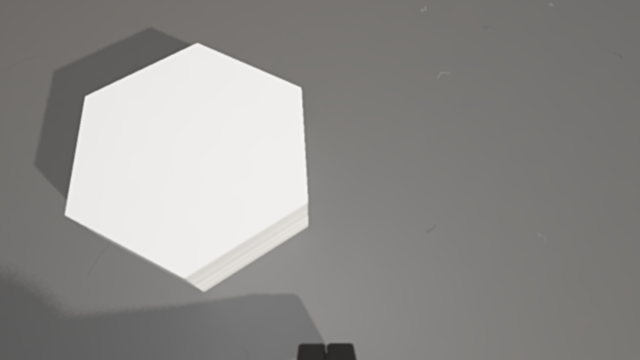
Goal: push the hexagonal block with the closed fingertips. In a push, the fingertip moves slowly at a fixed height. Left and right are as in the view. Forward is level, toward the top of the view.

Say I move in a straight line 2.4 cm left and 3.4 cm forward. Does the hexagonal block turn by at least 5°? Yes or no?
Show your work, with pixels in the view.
The push goes from [325, 358] to [234, 216].
In the view, it goes mostly up.
The center of mass is at [200, 163].
The push's line passes through the center of mass.
Pushing up, through the center of mass, slides it with almost no turn.
Answer: No

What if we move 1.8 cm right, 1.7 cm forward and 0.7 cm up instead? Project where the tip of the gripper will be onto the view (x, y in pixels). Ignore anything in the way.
[403, 280]

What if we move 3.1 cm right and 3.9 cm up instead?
[540, 355]

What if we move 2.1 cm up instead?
[329, 357]

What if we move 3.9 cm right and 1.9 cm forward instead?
[480, 275]
